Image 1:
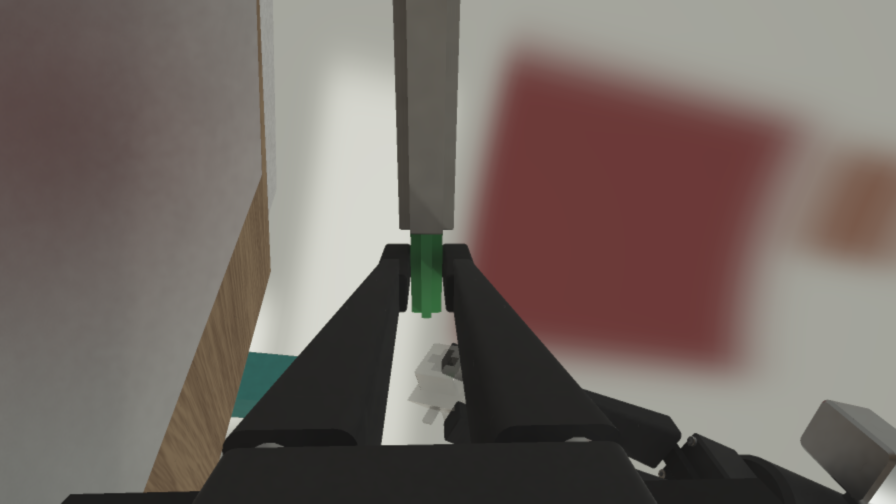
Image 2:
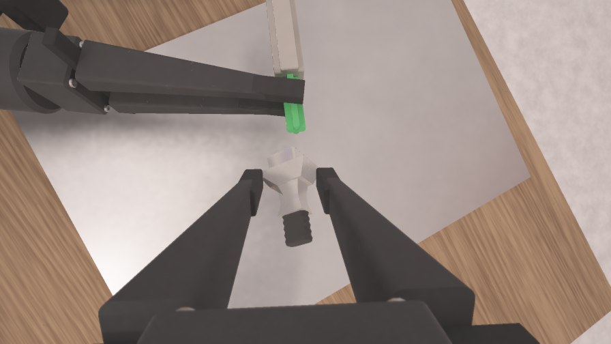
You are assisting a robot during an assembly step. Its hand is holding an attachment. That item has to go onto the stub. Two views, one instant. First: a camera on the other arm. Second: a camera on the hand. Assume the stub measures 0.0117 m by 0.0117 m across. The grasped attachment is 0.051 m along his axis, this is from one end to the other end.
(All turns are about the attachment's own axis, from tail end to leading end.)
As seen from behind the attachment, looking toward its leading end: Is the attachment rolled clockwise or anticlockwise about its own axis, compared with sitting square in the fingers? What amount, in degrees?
anticlockwise, 30.1°
